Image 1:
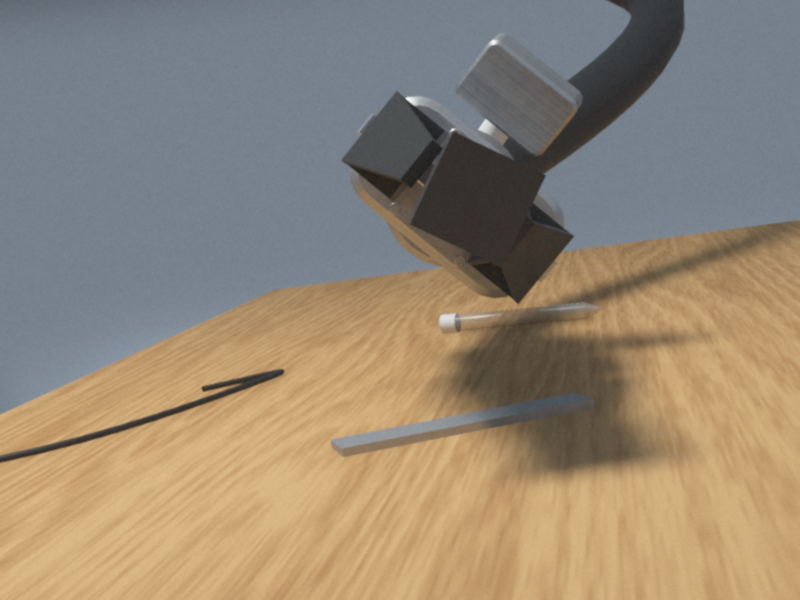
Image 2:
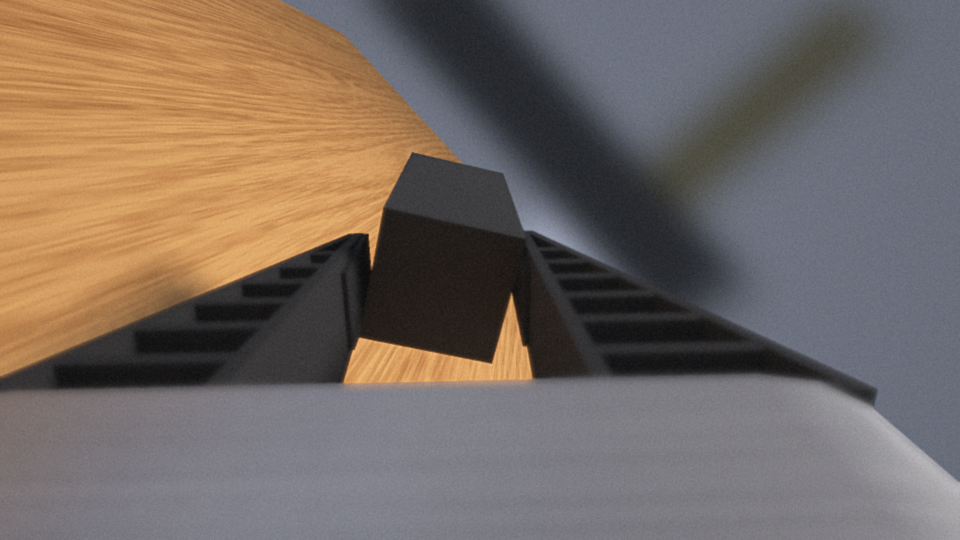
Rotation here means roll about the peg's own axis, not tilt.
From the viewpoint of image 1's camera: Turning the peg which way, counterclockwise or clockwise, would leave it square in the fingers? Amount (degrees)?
Clockwise, 13.9 degrees
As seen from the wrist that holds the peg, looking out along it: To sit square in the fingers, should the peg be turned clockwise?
No
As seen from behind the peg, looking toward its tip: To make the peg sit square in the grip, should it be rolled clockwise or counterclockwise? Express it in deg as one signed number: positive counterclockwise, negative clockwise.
13.9
